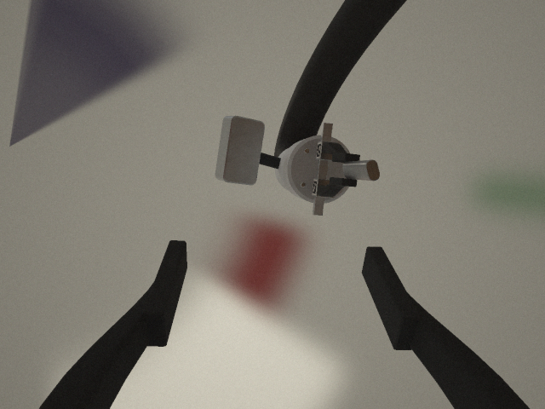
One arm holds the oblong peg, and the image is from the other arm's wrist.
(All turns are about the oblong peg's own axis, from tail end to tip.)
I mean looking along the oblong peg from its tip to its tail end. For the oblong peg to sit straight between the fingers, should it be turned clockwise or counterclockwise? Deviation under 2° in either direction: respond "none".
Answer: clockwise

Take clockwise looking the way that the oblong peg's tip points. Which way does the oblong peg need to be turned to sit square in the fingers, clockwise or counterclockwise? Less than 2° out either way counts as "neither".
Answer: counterclockwise
